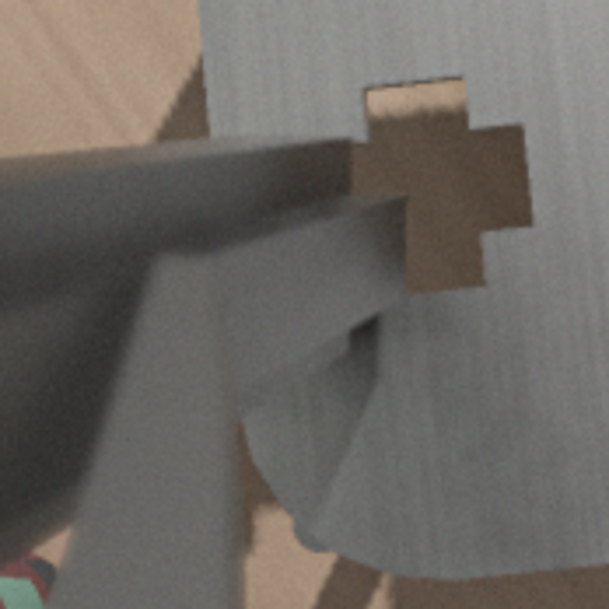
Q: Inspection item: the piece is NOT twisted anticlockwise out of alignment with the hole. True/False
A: True
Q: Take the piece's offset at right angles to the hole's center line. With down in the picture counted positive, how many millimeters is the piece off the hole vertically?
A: 5 mm
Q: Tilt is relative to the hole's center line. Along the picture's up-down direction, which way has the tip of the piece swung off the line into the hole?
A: Upward
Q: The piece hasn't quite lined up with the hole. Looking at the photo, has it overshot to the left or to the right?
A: It has overshot to the left.
